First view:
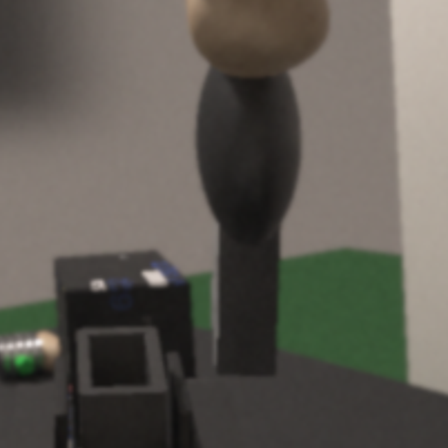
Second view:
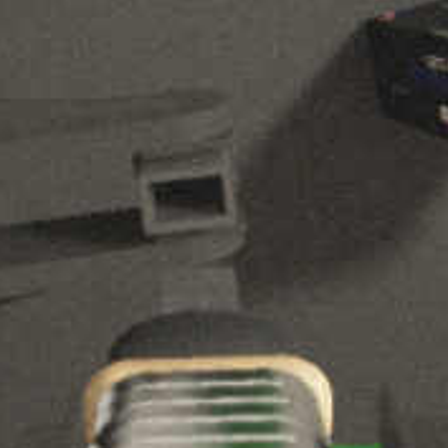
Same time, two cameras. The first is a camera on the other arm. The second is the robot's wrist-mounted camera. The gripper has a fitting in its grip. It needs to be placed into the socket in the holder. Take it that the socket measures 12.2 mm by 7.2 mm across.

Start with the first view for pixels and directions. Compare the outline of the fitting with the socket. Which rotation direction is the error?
Clockwise
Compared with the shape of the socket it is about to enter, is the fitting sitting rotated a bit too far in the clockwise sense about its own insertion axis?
Yes
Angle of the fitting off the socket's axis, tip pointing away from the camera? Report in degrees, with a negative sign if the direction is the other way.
0
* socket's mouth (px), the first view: [119, 358]
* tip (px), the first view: [242, 351]
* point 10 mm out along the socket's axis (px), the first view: [118, 286]
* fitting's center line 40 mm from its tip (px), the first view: [249, 36]
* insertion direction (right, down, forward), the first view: [0.04, 0.94, 0.33]
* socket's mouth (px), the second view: [187, 200]
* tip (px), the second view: [198, 286]
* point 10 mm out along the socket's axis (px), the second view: [188, 219]
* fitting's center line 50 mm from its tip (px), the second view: [208, 433]
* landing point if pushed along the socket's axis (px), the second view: [198, 285]
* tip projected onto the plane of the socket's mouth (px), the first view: [242, 354]
